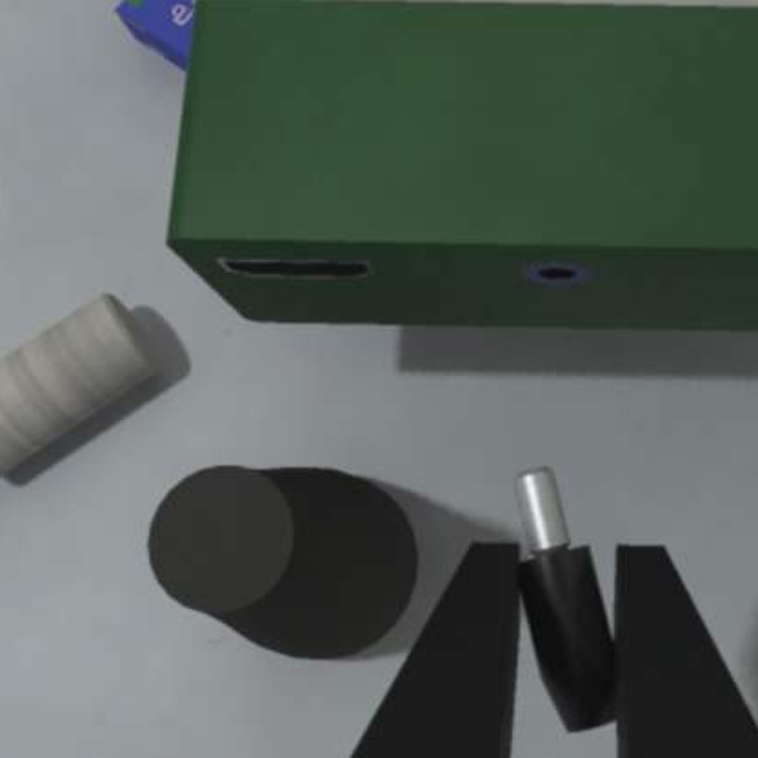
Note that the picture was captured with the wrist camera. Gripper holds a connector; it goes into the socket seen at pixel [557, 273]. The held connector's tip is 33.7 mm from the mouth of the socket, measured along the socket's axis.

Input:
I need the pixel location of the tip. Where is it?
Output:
(531, 470)
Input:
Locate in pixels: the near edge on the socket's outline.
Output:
(557, 268)
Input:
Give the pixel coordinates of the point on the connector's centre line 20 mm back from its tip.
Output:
(568, 625)
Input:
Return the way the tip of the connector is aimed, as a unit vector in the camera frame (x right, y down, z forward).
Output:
[-0.24, -0.94, 0.23]
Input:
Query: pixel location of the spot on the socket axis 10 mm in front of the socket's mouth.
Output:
(555, 335)
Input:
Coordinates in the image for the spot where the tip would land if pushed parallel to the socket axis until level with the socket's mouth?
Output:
(538, 225)
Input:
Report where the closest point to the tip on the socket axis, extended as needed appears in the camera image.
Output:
(552, 489)
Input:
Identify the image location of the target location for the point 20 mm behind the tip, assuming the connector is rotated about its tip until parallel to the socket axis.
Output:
(527, 630)
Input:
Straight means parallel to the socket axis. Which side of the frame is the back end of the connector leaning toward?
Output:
Right
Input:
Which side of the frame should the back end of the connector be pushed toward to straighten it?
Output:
Left
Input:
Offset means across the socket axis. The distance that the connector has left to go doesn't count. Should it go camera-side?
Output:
No.
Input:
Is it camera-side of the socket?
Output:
Yes.
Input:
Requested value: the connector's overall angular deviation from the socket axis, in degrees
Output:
15
